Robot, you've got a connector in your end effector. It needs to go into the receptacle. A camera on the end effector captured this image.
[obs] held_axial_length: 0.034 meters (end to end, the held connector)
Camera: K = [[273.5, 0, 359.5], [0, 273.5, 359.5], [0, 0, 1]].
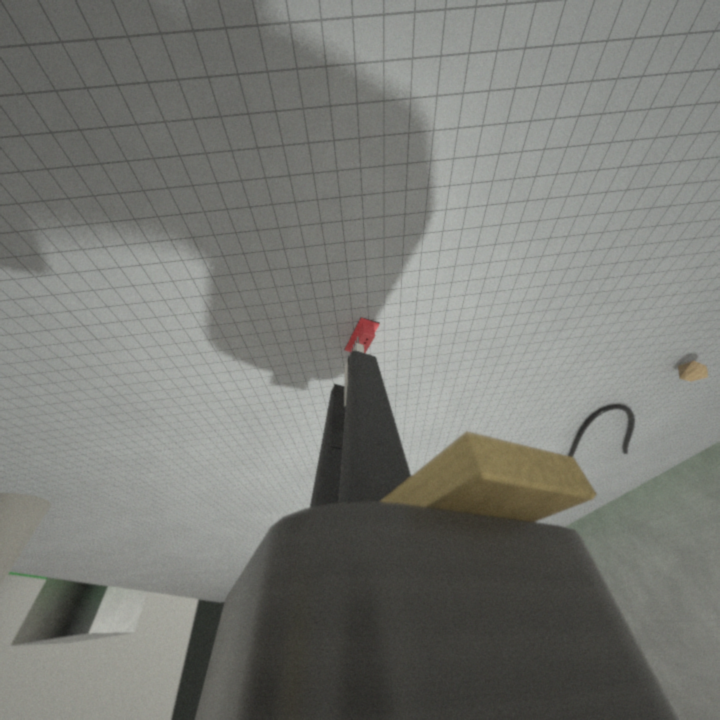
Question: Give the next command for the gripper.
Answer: Swing the connector's tail end 3.4 deg farther from the camera, pivoting on its tip. Move the connector 4 mm right and 2 mm farther from the camera. Then guide it straight in.
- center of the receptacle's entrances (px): (361, 348)
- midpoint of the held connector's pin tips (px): (353, 346)
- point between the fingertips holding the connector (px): (352, 374)
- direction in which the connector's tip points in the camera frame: [-0.05, -0.64, 0.77]
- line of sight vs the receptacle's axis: 40.9 deg
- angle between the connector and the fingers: 3.7 deg
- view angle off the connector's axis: 37.1 deg
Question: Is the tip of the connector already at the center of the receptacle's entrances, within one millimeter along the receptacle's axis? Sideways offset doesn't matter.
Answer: yes
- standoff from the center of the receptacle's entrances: 1 mm
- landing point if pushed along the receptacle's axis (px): (353, 346)
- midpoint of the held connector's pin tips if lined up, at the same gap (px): (361, 349)
